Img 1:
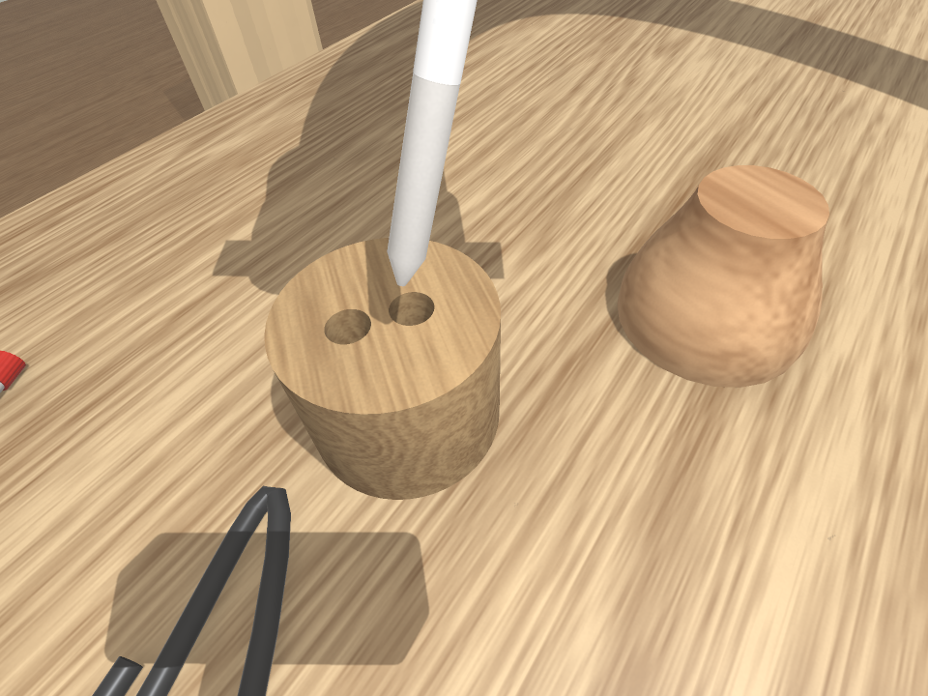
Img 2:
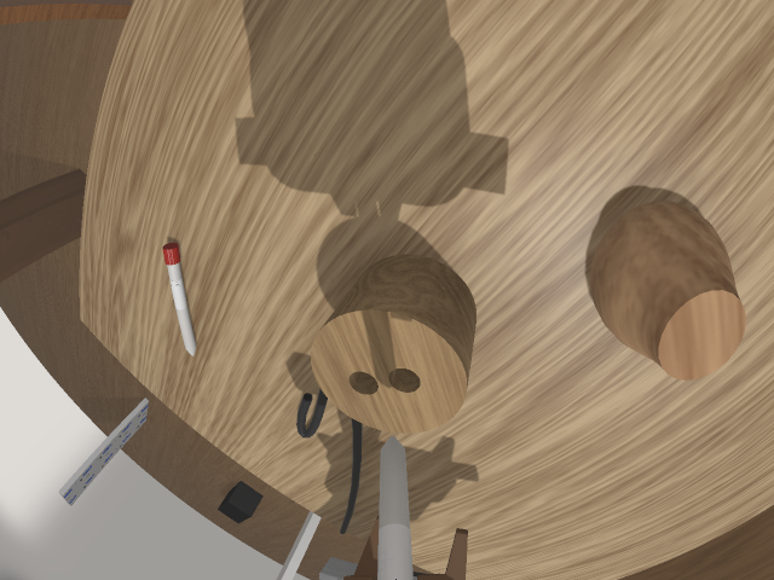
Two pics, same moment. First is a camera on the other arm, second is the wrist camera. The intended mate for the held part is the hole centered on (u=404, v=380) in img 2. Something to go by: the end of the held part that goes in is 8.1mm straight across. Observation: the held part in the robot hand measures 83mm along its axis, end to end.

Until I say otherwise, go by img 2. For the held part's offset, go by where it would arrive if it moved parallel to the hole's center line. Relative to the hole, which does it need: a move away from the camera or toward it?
toward
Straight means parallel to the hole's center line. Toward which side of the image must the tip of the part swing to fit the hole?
Right
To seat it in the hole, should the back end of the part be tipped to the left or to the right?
left
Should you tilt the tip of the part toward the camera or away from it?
toward
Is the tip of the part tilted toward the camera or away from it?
away
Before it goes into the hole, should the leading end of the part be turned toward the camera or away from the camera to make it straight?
toward
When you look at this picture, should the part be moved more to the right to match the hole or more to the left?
left
